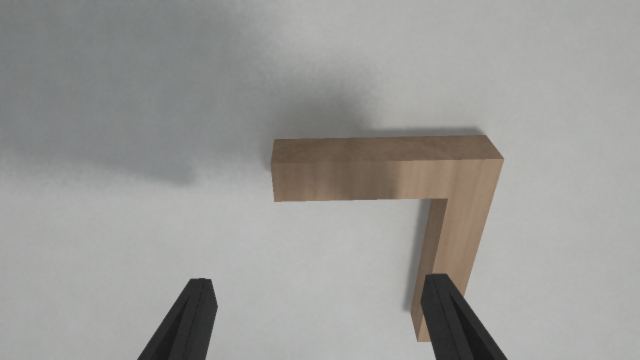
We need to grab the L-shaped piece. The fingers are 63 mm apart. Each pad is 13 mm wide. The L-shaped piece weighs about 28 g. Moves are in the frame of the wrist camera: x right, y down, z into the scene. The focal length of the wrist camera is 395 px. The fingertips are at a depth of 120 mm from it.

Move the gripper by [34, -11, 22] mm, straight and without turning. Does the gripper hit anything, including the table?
No.

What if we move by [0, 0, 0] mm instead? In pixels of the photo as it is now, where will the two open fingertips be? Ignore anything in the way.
[215, 290] and [422, 286]

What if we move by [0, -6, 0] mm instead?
[215, 272] and [422, 267]

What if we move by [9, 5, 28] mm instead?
[259, 283] and [428, 280]

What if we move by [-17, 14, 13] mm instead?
[174, 324] and [362, 320]
